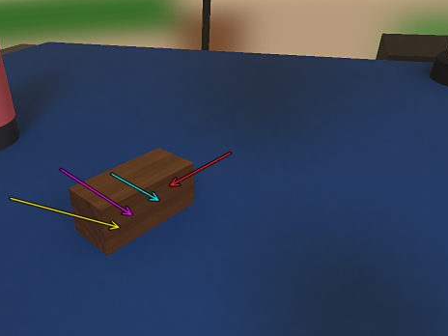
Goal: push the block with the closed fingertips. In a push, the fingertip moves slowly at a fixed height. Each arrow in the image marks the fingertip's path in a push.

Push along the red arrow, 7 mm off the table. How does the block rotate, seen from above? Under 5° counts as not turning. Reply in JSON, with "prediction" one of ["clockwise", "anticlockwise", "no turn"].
{"prediction": "no turn"}

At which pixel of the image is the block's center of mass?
[135, 196]

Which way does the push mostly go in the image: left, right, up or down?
left
